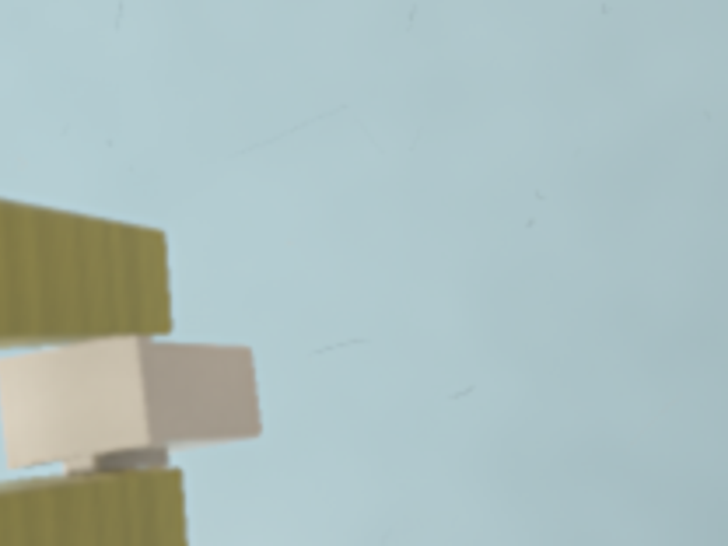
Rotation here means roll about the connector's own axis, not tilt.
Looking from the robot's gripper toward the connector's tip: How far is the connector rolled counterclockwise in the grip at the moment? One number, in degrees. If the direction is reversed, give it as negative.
4.7
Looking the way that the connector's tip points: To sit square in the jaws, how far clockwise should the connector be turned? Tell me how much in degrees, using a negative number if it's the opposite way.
4.7
